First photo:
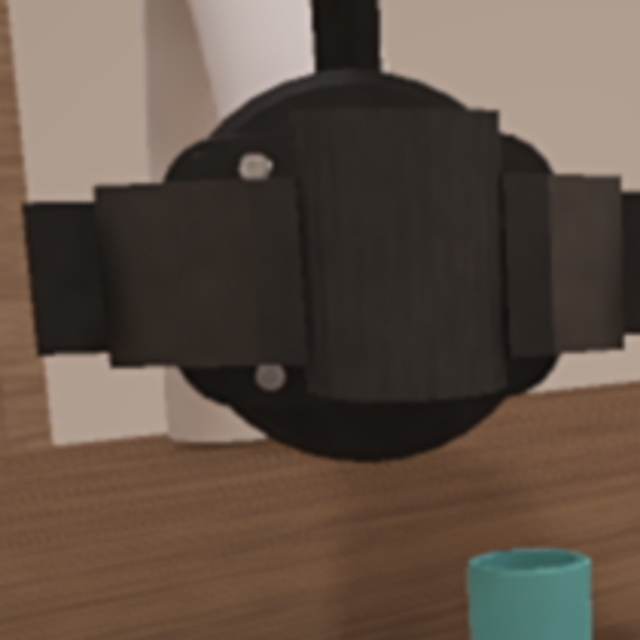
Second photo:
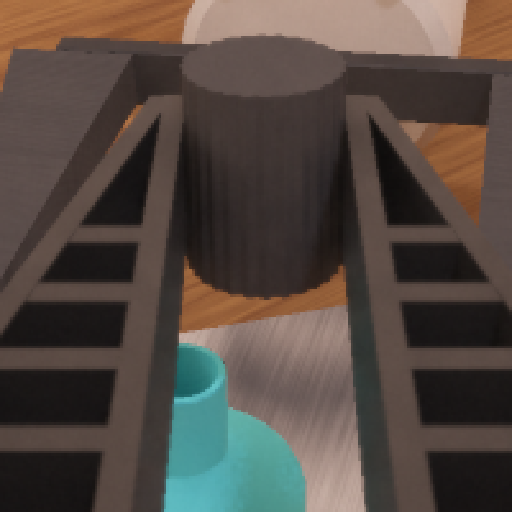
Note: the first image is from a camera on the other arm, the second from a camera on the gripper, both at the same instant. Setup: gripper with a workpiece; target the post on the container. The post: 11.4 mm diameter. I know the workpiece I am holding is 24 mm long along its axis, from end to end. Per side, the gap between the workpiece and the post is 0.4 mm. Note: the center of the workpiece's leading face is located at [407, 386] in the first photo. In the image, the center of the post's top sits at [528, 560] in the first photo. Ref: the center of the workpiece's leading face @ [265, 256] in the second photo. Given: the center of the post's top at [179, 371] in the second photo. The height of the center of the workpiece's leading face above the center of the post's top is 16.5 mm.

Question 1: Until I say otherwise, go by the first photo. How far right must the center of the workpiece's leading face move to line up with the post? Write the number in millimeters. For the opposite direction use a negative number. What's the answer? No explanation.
10
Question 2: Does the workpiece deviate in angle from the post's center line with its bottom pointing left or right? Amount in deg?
Left, 1°
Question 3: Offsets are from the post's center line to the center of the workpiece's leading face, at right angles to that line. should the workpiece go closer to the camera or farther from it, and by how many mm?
farther from the camera, 1 mm
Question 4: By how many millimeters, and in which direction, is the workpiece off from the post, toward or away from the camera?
1 mm toward the camera
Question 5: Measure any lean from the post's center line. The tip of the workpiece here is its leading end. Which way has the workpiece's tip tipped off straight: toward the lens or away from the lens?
Away from the lens, by 4°.
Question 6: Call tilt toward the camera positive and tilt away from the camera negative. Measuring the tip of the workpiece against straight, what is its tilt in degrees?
-4°
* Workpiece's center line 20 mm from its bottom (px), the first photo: [398, 156]
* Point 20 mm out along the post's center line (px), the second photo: [173, 231]
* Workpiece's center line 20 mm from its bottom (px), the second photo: [263, 96]
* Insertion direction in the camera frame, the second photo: [0.00, 0.89, 0.45]
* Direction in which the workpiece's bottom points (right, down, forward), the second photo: [0.01, 0.92, 0.39]
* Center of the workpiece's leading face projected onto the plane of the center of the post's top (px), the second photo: [265, 371]
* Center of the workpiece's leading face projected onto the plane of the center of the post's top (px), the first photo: [417, 566]
